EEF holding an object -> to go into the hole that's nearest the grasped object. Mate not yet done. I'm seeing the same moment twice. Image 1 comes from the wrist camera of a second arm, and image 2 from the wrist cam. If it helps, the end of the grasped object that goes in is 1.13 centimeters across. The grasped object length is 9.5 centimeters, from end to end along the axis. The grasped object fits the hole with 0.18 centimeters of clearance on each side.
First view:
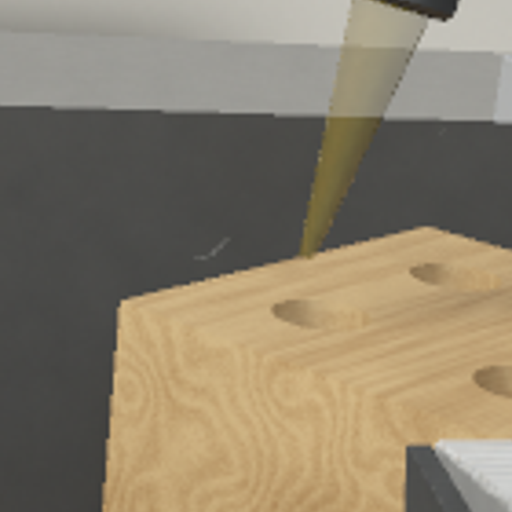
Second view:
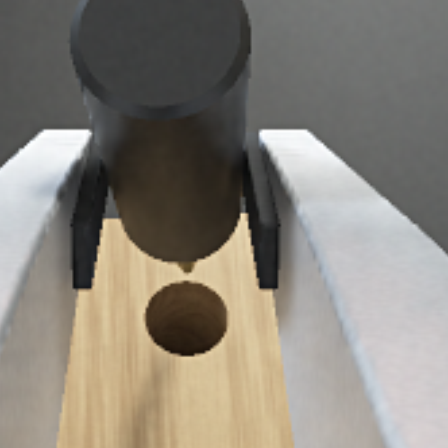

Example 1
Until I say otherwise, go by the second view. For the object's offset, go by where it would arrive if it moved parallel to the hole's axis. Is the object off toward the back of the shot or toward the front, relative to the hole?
Toward the back

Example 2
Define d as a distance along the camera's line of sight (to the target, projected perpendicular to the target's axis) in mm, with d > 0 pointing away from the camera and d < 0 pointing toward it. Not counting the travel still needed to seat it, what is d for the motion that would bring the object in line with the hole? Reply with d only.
-5.1

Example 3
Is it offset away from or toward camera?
Away

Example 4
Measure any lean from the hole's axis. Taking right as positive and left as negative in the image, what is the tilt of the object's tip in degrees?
2.4°

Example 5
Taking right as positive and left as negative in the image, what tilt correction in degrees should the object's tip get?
-2.4°

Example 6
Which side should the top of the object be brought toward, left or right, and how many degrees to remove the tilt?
Right, 2.4°

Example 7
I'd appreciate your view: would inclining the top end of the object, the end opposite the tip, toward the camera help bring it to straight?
No
